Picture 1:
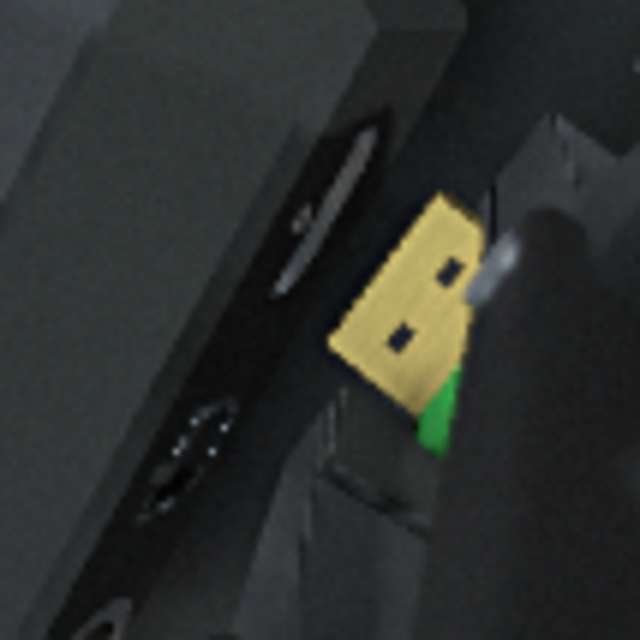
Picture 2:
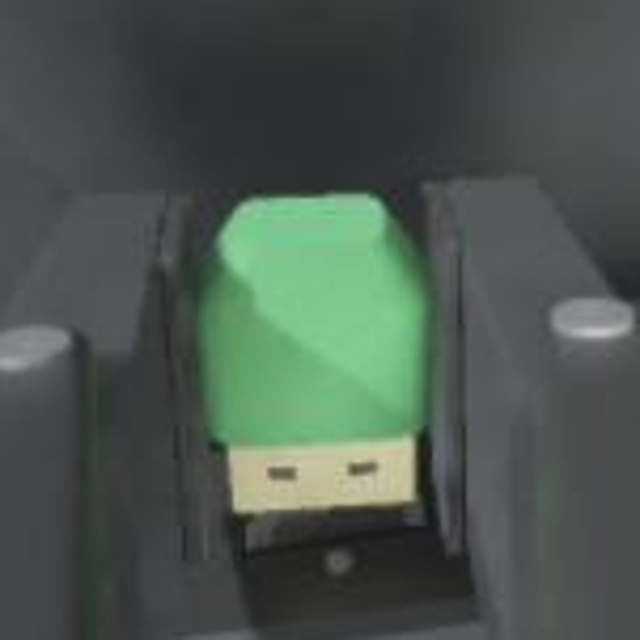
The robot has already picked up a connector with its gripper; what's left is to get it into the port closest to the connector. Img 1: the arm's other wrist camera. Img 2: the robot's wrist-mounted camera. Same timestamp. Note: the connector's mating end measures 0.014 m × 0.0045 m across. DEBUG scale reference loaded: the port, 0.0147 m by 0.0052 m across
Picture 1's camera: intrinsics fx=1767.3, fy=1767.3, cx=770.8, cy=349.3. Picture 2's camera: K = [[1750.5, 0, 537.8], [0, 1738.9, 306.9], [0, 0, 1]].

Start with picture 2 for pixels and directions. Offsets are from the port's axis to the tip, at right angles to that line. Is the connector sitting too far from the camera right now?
No
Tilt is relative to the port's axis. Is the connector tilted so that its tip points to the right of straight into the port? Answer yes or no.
no
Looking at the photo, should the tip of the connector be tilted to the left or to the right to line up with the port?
To the right.
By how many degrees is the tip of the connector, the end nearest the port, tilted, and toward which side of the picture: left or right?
6.7° to the left
